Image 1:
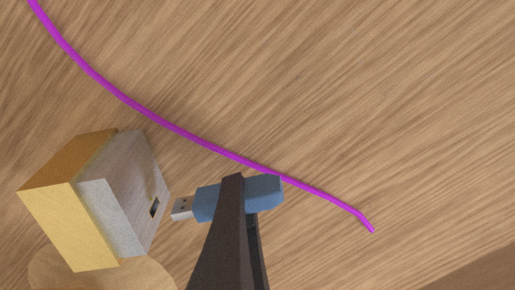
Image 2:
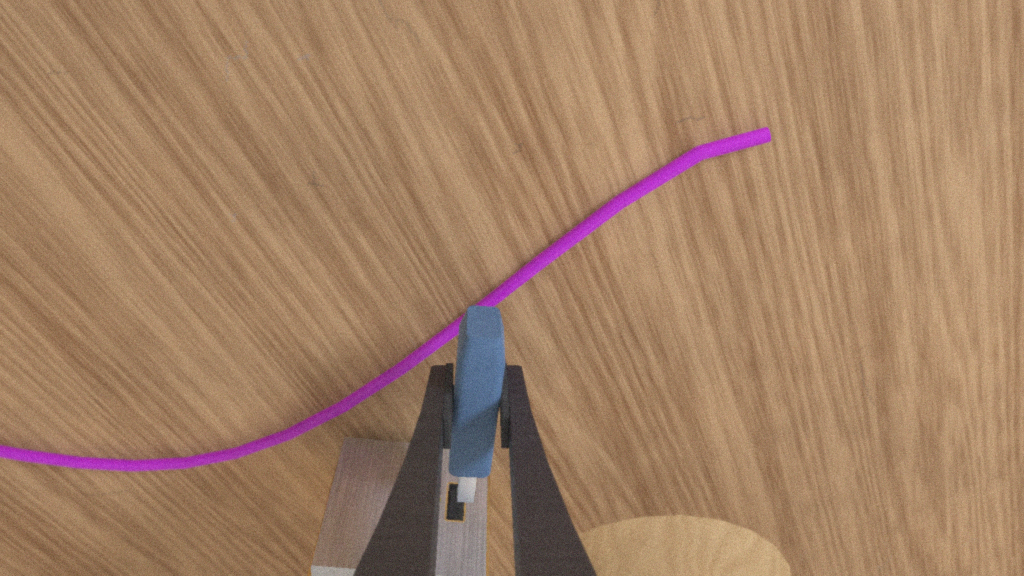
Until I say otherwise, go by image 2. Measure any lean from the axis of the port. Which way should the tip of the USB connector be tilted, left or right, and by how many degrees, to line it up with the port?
Left, 3 degrees
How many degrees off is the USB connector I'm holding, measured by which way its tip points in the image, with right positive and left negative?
3°
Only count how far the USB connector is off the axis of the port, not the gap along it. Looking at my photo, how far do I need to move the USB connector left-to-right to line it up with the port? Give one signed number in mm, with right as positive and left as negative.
-2.0 mm
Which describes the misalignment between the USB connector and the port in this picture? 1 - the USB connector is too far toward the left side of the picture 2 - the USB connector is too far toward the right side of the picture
2
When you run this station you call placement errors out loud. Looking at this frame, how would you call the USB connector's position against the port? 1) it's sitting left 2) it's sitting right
2
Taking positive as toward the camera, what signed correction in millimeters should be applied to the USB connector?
-2.3 mm
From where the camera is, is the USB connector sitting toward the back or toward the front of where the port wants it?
front
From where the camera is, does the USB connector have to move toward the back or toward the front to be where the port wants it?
back
